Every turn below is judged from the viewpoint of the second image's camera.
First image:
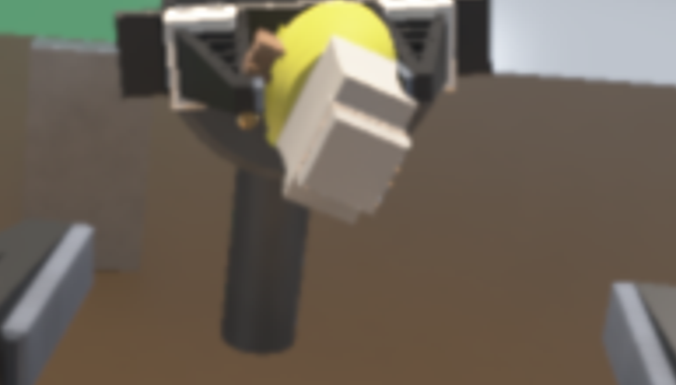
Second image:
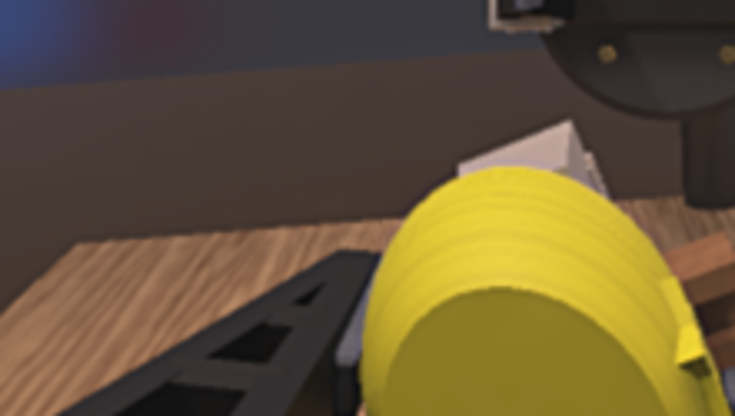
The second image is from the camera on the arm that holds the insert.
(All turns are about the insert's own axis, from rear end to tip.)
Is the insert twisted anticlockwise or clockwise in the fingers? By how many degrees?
Anticlockwise, 28°
